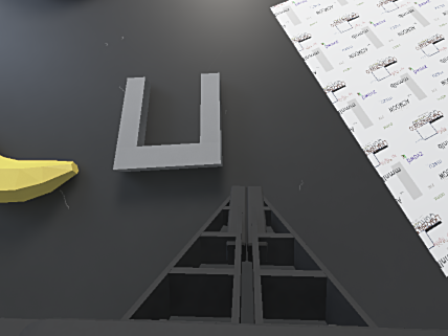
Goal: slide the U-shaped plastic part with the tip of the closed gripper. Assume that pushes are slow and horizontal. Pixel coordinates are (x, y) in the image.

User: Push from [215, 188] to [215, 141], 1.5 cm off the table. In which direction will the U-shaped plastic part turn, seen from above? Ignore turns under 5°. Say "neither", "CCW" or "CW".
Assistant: CCW
